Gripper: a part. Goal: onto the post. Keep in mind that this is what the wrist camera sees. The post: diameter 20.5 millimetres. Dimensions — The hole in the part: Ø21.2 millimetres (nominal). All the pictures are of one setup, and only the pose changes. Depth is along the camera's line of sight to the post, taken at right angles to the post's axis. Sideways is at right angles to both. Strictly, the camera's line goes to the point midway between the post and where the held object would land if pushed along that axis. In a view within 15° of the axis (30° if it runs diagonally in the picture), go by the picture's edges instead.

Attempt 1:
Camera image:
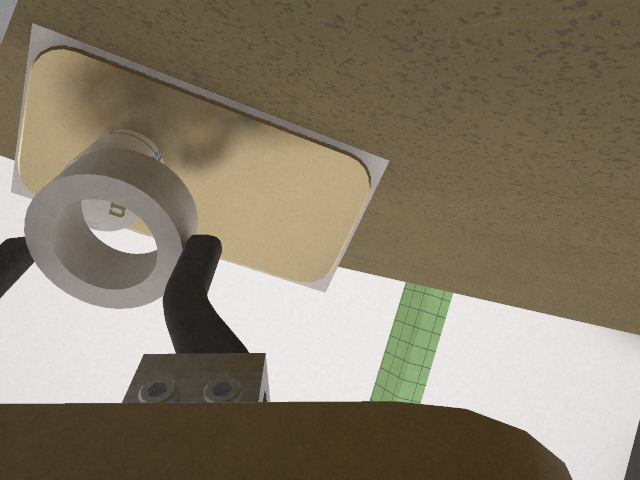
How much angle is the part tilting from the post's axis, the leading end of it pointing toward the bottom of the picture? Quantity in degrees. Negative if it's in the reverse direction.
-1
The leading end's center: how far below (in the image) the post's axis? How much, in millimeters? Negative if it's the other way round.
0
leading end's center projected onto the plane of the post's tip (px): (144, 192)

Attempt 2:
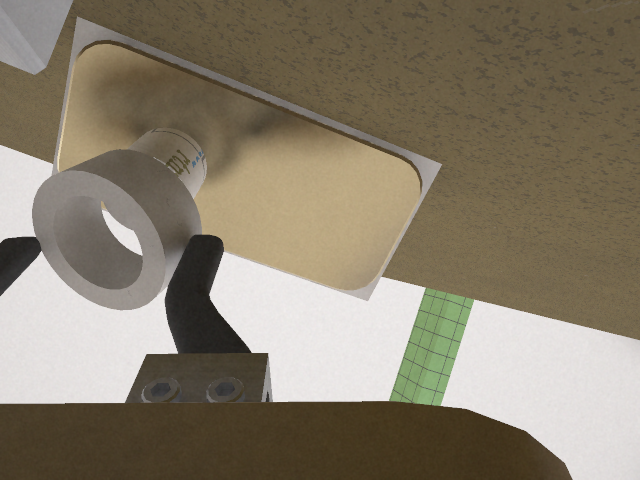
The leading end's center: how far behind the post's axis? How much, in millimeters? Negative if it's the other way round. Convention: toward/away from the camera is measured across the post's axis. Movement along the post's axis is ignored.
+1
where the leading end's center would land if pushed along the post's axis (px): (150, 203)

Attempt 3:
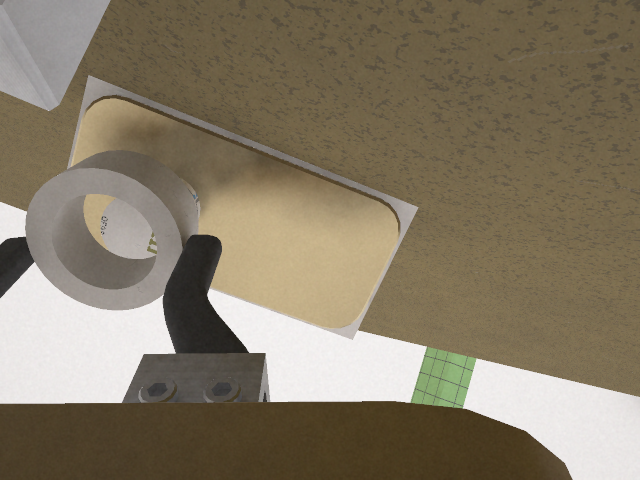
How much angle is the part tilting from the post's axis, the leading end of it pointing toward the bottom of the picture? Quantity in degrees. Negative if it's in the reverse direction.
-3
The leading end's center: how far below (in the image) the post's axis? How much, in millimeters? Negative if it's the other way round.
-8
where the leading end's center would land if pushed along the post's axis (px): (148, 201)

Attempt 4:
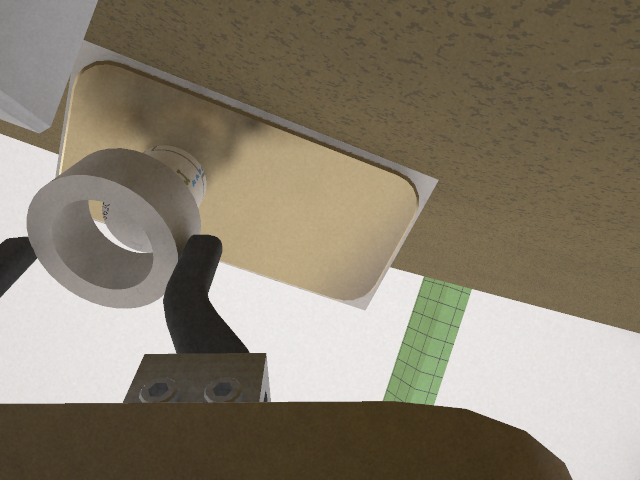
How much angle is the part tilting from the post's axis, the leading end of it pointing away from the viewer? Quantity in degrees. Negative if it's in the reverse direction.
-5
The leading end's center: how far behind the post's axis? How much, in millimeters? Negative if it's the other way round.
-3
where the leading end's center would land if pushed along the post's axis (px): (142, 201)
